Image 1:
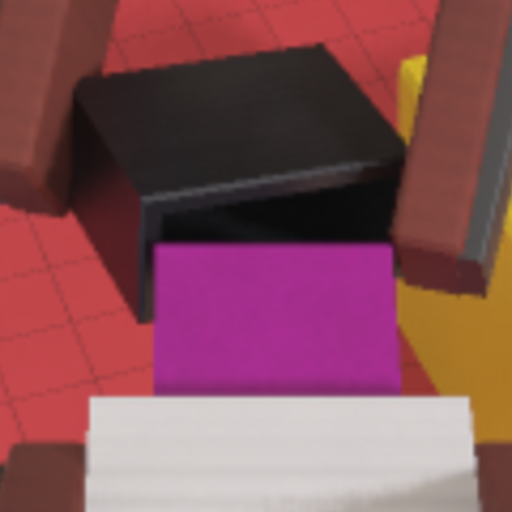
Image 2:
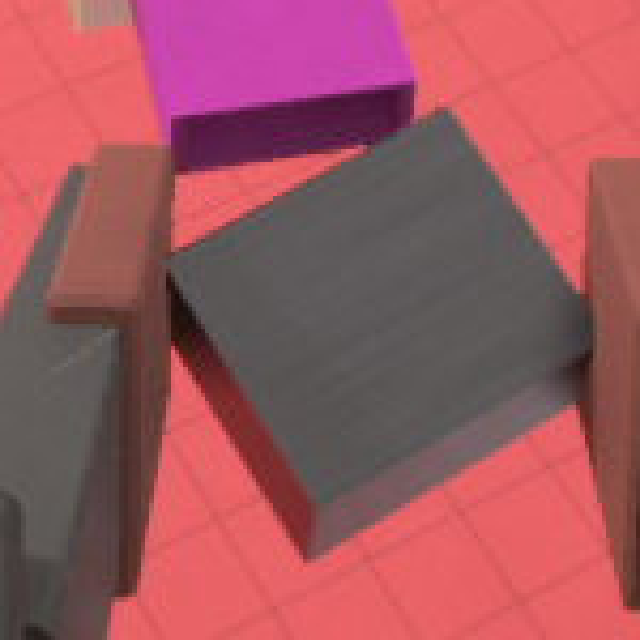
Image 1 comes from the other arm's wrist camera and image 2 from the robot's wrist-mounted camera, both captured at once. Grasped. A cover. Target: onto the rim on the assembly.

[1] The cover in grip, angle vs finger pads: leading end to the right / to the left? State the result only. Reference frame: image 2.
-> Left
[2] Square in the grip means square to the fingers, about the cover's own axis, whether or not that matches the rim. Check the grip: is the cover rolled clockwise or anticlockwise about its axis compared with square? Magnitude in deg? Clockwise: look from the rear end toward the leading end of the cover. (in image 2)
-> 3.5° clockwise
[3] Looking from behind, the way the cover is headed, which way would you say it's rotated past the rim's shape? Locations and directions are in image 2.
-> Counterclockwise.
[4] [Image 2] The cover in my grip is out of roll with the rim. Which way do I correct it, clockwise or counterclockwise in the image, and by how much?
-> Clockwise, by 3.9°.
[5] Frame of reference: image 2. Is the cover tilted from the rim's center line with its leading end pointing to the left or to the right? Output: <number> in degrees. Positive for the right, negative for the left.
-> -16.7
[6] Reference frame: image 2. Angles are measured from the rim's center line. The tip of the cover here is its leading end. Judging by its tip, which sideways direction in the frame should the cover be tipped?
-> Right
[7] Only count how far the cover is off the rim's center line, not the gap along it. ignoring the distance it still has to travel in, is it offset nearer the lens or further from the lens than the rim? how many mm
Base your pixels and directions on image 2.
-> further from the lens, 2 mm
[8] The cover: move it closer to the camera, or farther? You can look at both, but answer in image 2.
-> Closer
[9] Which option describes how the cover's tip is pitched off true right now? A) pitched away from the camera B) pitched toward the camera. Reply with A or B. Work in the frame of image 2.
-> B
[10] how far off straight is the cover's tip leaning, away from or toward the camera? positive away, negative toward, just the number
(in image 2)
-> -16.8°
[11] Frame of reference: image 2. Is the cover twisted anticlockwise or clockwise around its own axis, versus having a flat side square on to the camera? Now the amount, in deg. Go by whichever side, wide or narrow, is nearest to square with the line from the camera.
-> 15.7° clockwise
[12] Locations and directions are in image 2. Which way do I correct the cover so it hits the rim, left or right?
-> right
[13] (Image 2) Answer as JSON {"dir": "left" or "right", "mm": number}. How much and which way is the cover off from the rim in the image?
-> {"dir": "left", "mm": 1}
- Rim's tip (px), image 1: x=273, y=274
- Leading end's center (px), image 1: x=278, y=241
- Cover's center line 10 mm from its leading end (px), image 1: x=230, y=173
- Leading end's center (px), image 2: x=301, y=213
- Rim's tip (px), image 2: x=292, y=129
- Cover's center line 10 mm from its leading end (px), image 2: x=385, y=343
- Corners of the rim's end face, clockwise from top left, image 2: x=169, y=117, x=416, y=80, x=410, y=139, x=169, y=177
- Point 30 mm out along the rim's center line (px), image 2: x=407, y=536
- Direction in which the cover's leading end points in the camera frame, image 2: [-0.53, -0.74, 0.41]
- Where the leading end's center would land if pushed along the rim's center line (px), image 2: x=283, y=150
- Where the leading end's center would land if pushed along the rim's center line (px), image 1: x=280, y=295
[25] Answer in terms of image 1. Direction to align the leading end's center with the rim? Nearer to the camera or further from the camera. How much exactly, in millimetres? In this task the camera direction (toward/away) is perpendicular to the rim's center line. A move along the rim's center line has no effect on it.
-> 2 mm nearer
